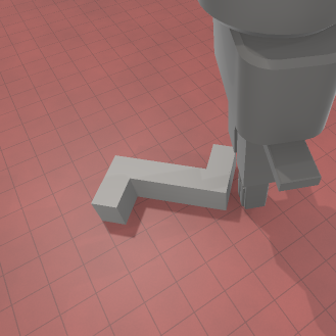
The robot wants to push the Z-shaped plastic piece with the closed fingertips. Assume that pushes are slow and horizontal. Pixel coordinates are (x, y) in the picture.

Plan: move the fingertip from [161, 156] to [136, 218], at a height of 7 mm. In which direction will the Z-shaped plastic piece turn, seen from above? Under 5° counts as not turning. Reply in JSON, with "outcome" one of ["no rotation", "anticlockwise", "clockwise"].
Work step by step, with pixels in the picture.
In the picture, it goes mostly down.
The center of mass is at [170, 183].
The push's line passes left of the center of mass.
Pushing down, left of the center of mass, turns it counterclockwise.
Answer: {"outcome": "anticlockwise"}
